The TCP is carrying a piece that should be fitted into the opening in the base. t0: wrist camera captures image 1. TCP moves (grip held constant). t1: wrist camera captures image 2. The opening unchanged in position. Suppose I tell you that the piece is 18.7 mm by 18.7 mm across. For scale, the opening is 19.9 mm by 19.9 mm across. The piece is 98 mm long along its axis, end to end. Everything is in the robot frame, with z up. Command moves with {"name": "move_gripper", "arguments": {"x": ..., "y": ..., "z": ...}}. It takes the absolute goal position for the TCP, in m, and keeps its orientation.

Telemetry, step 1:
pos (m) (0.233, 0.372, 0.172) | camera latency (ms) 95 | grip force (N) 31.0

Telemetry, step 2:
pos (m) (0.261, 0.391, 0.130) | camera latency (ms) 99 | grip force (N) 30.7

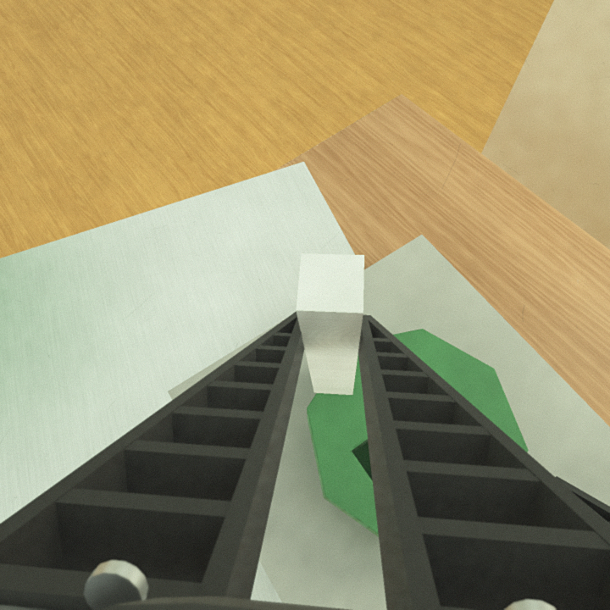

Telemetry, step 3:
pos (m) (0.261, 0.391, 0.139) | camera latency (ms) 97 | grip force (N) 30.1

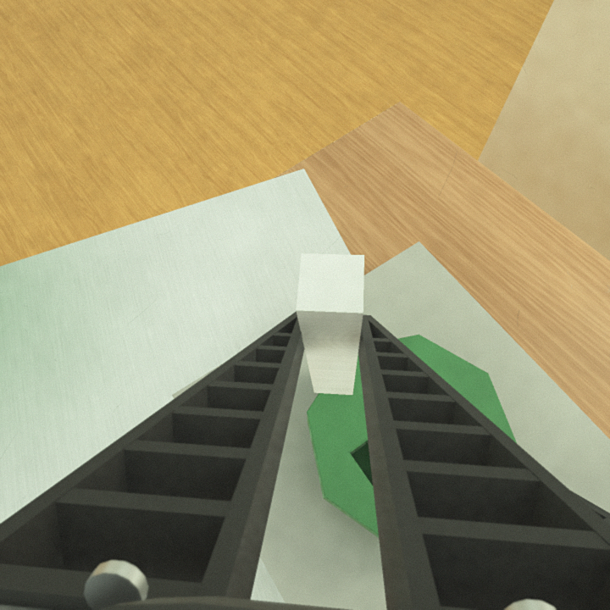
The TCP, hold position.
{"name": "move_gripper", "arguments": {"x": 0.261, "y": 0.391, "z": 0.139}}
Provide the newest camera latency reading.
97 ms
